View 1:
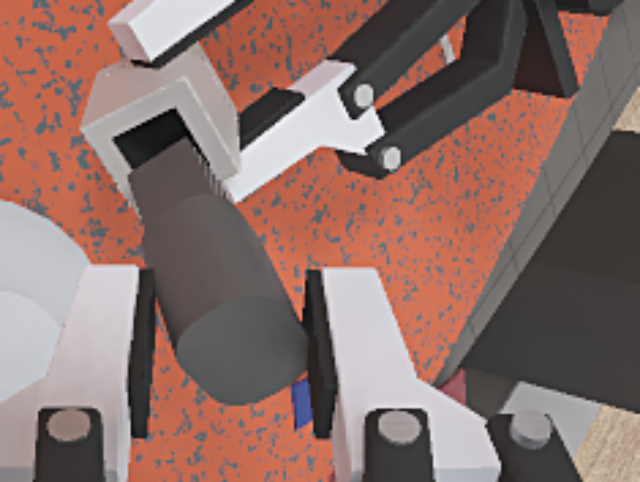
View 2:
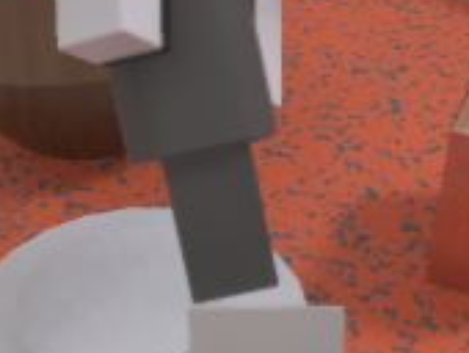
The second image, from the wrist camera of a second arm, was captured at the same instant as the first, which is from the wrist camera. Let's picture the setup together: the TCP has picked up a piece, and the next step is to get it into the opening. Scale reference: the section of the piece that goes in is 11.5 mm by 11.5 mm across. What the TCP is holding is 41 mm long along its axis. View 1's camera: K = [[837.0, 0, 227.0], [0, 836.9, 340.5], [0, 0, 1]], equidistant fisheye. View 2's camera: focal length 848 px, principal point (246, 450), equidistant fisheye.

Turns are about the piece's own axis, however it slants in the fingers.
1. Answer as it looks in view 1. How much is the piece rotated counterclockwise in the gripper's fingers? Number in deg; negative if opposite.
30
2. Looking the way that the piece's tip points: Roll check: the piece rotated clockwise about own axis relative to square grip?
No
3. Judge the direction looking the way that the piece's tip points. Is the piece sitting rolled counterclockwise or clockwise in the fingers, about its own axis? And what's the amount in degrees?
Counterclockwise, 30 degrees
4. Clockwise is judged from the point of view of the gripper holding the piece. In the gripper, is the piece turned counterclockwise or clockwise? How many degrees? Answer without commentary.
Counterclockwise, 30 degrees
